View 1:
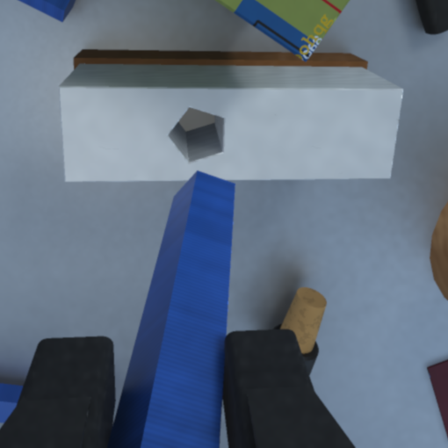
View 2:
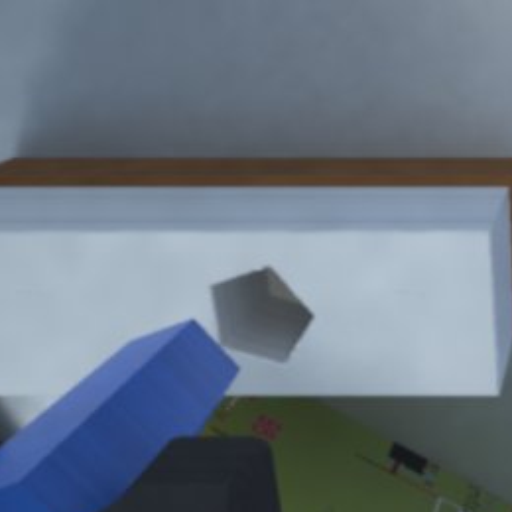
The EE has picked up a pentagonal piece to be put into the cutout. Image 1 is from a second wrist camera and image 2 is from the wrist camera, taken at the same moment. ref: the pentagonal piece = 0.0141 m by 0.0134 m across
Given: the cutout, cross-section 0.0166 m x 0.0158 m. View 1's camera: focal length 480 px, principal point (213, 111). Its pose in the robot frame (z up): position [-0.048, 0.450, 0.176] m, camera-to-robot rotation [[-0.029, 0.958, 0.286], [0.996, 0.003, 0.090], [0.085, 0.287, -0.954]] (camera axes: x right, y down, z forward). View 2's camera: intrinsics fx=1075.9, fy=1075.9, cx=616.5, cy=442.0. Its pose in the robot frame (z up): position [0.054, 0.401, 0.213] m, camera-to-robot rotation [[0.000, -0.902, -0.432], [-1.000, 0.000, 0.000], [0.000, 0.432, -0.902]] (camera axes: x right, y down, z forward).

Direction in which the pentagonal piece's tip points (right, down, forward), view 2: [-0.15, -0.31, 0.94]
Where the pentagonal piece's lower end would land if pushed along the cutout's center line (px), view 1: (199, 146)

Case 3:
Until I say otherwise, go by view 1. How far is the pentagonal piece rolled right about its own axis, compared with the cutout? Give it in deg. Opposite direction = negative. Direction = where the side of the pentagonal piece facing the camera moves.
0
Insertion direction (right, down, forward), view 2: [0.00, -0.43, 0.90]
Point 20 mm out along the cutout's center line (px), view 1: (203, 163)
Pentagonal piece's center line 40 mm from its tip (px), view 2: (90, 472)
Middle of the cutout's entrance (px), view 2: (259, 316)
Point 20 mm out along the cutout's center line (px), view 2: (218, 362)

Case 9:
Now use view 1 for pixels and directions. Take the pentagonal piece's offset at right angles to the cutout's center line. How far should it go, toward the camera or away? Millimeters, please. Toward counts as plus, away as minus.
+3 mm

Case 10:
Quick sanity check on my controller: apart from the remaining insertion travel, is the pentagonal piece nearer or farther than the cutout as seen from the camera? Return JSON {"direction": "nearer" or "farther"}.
{"direction": "farther"}
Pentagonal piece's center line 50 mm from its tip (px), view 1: (172, 424)
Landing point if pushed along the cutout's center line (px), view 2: (255, 296)
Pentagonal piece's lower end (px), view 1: (207, 198)

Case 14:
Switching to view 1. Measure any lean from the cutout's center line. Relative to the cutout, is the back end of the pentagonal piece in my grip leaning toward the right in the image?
No

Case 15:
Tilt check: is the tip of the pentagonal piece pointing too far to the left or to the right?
right
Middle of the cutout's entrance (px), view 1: (198, 135)
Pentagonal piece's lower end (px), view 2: (182, 371)

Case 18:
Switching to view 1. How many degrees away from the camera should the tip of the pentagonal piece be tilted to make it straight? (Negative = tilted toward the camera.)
6°

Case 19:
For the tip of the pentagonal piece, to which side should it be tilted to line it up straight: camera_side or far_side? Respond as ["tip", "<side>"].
["tip", "far_side"]
